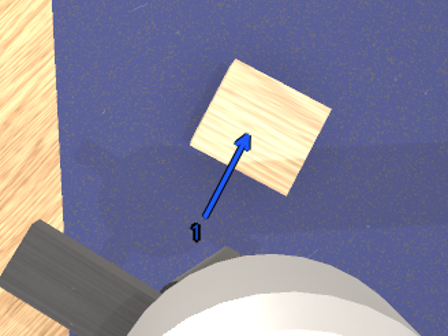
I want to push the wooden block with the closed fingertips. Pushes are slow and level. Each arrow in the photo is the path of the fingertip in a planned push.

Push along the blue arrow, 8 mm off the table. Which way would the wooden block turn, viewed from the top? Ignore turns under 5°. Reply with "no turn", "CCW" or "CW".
no turn

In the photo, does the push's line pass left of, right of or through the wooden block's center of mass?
Through it

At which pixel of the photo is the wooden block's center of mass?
(255, 126)

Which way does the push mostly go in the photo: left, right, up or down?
up

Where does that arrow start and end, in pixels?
From (205, 216) to (247, 136)
